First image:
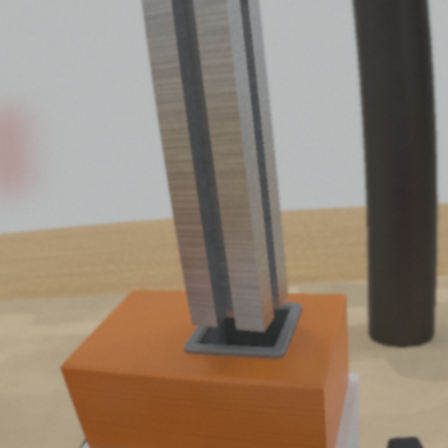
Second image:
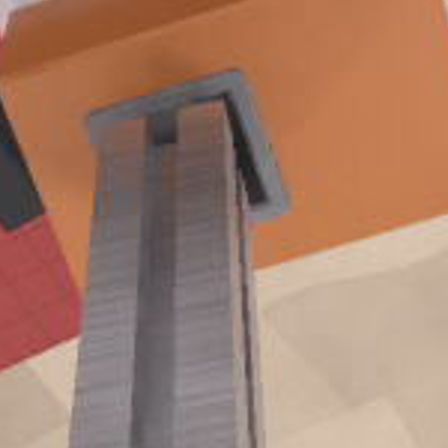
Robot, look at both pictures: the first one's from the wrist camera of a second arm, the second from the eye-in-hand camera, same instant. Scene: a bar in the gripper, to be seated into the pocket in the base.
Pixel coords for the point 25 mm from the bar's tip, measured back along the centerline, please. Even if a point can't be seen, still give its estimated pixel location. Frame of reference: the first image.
[225, 188]

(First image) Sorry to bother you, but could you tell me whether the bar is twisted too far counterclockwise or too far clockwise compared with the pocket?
Clockwise

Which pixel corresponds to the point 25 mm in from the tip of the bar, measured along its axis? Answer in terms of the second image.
[174, 268]

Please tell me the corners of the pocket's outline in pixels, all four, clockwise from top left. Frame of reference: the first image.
[221, 305], [289, 306], [273, 346], [197, 342]

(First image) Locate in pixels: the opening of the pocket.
[245, 323]

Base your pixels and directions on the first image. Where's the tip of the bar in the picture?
[241, 309]

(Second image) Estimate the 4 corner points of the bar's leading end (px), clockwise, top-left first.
[100, 125], [222, 99], [250, 208], [130, 233]

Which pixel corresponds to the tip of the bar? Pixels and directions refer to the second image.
[176, 167]

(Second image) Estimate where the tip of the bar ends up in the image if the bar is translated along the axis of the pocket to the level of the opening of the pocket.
[176, 150]

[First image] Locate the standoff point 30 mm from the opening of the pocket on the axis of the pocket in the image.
[226, 184]

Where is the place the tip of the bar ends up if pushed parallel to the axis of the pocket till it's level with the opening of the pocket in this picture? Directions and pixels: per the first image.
[244, 330]

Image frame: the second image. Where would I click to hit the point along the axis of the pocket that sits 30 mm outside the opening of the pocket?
[187, 286]

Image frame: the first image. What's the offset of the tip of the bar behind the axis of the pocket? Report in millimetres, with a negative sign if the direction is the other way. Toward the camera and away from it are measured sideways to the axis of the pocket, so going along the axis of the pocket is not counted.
-2.7

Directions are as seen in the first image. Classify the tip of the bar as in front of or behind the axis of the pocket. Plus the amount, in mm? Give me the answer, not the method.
In front, 2.7 mm

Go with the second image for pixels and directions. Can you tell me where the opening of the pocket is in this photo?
[187, 167]

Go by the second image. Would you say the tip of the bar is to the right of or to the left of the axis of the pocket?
Left

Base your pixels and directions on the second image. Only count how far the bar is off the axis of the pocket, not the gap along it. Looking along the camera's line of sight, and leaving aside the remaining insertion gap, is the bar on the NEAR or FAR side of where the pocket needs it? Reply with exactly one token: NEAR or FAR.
NEAR

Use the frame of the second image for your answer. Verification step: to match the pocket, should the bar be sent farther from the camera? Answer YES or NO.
YES
